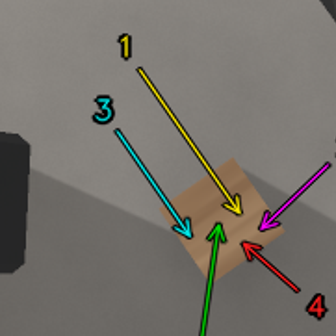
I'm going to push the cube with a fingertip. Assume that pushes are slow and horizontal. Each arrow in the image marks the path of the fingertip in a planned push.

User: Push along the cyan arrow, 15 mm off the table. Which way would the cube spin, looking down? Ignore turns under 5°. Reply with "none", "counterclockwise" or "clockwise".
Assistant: counterclockwise
